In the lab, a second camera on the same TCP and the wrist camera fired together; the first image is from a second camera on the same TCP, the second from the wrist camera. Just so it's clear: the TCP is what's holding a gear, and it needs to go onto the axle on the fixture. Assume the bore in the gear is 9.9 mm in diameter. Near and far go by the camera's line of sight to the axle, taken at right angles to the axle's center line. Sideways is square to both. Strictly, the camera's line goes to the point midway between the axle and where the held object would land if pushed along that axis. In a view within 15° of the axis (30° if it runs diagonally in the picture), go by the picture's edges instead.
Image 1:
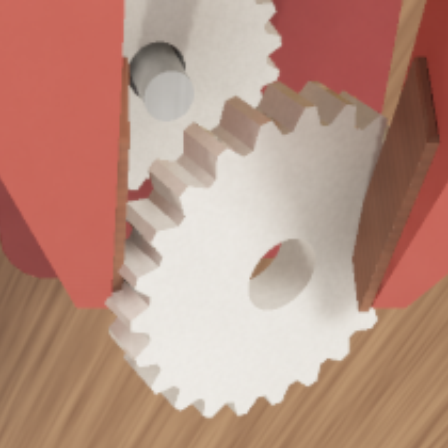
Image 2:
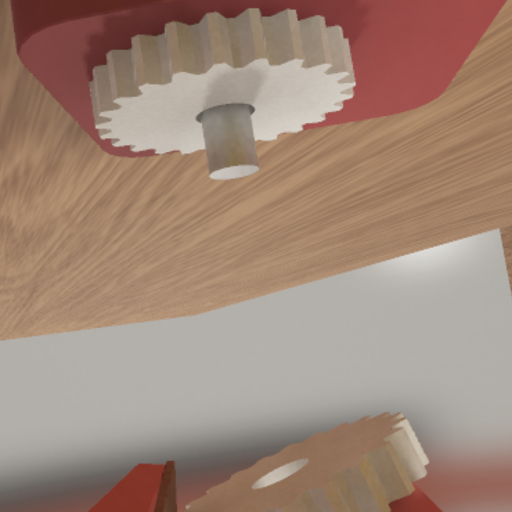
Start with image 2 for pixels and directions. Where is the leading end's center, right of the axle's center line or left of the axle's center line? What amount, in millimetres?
Left, 0.1 mm
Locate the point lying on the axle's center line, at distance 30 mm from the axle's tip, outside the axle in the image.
x=262, y=354
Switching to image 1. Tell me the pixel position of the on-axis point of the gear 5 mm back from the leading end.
x=272, y=266
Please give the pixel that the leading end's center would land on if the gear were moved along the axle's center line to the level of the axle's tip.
x=169, y=89
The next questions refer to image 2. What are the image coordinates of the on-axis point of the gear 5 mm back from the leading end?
x=294, y=502
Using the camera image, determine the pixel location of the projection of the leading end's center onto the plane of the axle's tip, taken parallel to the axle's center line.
x=233, y=170
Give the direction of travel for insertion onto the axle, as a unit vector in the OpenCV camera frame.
[-0.15, -0.99, 0.08]
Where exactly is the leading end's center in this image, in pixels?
x=280, y=473
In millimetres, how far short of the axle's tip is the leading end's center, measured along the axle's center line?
48.6 mm
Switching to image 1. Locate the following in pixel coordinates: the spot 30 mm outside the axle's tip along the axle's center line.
x=214, y=186
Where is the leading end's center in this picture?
x=250, y=247
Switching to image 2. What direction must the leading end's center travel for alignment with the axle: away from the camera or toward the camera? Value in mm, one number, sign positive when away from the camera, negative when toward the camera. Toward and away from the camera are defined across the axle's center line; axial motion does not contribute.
1.1
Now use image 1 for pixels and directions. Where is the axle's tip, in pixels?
x=169, y=96
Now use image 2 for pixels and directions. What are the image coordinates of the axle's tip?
x=234, y=172
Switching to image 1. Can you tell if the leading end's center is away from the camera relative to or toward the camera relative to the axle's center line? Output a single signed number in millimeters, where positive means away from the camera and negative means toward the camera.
-1.0
